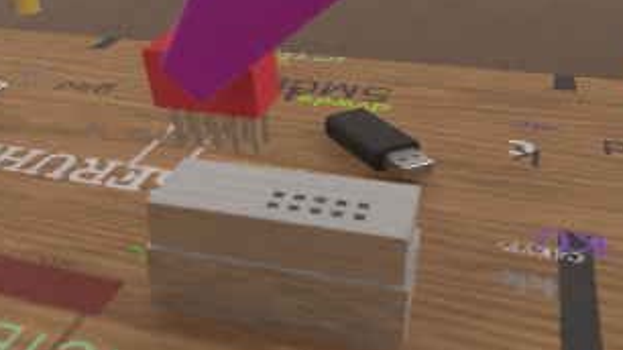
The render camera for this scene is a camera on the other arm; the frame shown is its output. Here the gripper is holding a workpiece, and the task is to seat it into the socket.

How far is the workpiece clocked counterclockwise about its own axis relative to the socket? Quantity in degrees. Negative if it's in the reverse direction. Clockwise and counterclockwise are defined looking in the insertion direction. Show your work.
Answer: Across its bottom, its midline runs from (185,137) to (267,149)
Matched to the socket, that would run from (182,141) to (269,145)
So it's rolled about 9° clockwise
Answer: -9

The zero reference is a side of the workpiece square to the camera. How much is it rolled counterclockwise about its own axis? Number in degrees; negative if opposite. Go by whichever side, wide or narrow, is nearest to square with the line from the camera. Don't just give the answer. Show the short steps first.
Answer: Across its bottom, its midline runs from (185,137) to (267,149)
Square to the camera, that would run from (178,151) to (270,134)
So it's rolled about 33° clockwise
Answer: -33

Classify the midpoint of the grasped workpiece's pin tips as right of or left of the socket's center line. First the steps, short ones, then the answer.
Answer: Bottom at (224,143), socket at (317,204)
Gap along the axis ≈ 12.9 mm
Pushed straight in, it lands at (227,191)
Its miss has a component of 89.9 px left
Scale that way ≈ 4.23 px/mm
Offset = 89.9 / 4.23 = 21.3 mm
Answer: Left

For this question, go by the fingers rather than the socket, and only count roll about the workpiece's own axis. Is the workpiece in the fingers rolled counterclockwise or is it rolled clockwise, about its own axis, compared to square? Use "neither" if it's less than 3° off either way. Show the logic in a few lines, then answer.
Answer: Across its bottom, its midline runs from (185,137) to (267,149)
Square in the fingers, that would run from (181,141) to (269,145)
So it's rolled about 9° clockwise
Answer: Clockwise

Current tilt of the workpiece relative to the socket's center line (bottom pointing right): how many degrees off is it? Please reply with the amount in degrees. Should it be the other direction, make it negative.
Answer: 6

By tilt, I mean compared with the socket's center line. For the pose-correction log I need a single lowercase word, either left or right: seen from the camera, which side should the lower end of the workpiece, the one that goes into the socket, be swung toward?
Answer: left

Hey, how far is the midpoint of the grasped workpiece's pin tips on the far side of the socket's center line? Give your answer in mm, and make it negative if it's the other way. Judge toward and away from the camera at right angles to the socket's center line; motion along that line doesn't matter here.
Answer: 6.9
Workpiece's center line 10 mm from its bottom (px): (217,105)
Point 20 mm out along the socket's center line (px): (319,125)
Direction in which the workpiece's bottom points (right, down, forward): [0.14, 0.82, 0.56]
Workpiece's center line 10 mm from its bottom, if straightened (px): (222,103)
